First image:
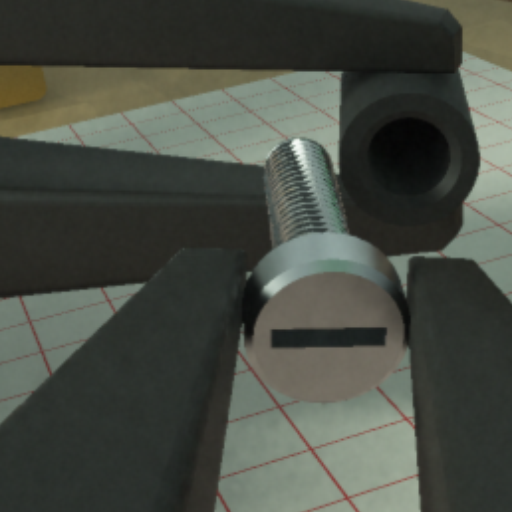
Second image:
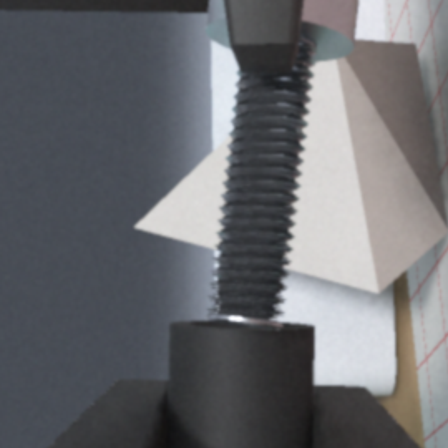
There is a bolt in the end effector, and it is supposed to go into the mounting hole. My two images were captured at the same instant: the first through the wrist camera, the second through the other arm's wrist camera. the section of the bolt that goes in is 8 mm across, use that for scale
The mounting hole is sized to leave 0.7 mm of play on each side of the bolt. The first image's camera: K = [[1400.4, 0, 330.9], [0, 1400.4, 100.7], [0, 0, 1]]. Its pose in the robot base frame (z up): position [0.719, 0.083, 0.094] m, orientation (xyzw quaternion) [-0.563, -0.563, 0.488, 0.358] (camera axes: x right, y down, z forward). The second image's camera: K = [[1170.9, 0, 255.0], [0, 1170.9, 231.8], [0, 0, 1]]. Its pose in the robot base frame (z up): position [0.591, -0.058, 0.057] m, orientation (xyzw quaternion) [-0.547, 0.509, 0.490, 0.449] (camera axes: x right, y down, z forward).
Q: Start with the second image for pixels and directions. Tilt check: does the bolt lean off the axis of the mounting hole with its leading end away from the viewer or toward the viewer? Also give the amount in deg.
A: 6.5 deg toward
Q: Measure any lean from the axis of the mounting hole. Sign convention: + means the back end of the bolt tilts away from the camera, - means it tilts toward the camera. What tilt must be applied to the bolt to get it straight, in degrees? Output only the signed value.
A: -6.5
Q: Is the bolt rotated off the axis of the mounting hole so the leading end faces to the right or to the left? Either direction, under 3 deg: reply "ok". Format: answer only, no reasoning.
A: Left
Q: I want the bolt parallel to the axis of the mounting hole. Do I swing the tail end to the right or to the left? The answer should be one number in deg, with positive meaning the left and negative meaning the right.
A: 6.0
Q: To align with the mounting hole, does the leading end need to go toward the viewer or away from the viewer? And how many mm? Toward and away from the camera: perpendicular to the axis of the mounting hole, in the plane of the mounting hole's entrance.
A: 13 mm away
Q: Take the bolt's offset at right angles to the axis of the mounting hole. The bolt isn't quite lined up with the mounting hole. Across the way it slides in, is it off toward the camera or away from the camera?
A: toward
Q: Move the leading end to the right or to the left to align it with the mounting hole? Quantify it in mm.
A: 0 mm
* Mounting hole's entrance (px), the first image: (409, 160)
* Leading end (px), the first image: (297, 167)
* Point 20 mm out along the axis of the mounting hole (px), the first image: (416, 229)
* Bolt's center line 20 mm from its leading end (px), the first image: (313, 255)
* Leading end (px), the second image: (244, 324)
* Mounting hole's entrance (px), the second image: (242, 324)
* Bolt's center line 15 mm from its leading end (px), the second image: (262, 176)
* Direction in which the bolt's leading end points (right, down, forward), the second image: [-0.12, 0.98, -0.13]
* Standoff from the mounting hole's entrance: 1 mm
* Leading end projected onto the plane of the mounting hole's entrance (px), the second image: (244, 332)
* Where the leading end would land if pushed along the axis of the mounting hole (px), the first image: (298, 165)
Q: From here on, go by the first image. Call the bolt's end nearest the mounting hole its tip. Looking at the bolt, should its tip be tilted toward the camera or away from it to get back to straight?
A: away
